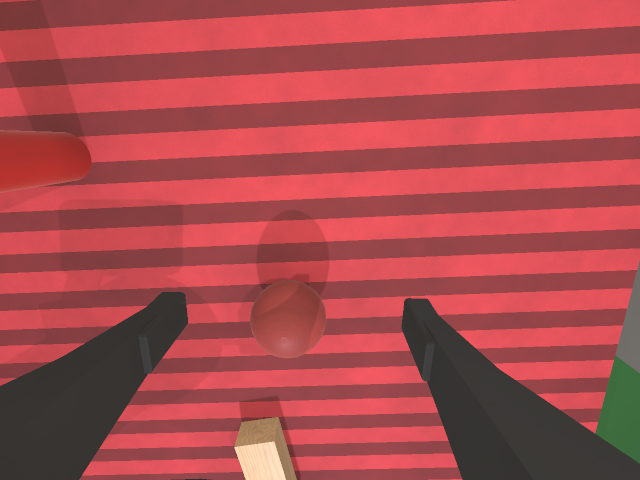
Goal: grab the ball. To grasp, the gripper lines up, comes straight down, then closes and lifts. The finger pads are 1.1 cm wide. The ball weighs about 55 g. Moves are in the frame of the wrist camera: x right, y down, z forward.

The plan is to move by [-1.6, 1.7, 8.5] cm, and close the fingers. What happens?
The fingers miss it, and close on air.

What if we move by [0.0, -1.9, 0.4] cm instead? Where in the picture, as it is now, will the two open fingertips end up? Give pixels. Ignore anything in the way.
[191, 258] and [400, 264]

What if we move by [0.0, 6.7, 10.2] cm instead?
[246, 373] and [365, 376]
